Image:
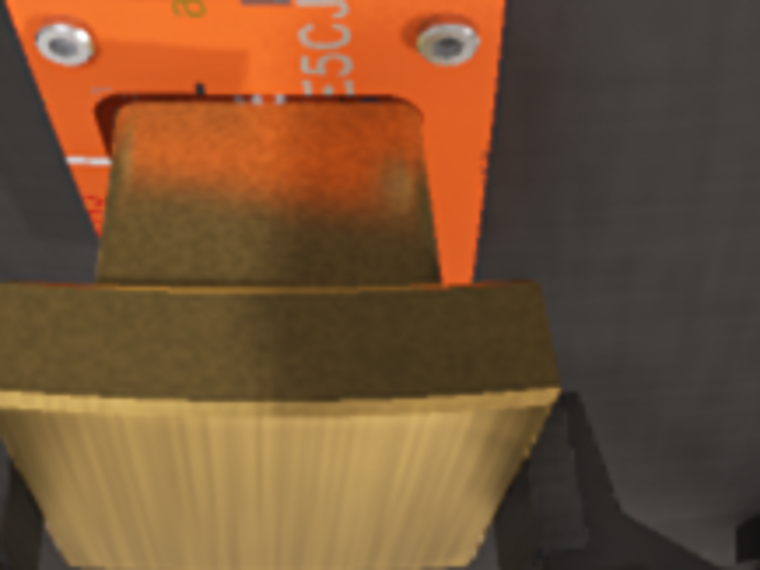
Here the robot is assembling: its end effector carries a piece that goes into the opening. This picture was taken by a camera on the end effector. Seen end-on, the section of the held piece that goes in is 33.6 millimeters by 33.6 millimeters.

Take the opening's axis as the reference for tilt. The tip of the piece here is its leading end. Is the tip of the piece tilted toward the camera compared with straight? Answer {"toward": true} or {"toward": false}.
{"toward": false}
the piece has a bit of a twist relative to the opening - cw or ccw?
cw
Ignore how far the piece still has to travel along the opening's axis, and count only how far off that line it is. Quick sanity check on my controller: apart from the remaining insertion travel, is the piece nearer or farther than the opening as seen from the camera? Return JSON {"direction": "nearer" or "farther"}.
{"direction": "nearer"}
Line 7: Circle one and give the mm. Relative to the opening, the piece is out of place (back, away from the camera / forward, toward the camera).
Forward, toward the camera, 2.1 mm
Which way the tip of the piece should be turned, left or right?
It should be turned to the right.
